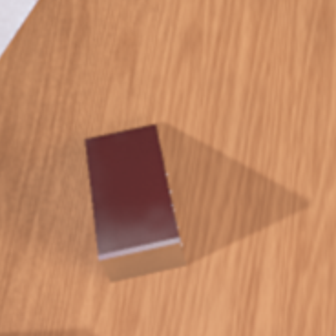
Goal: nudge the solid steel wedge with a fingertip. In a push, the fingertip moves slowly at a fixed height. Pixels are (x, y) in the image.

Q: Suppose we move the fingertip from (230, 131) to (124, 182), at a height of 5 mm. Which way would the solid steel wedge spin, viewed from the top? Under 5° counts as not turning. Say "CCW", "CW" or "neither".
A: CCW
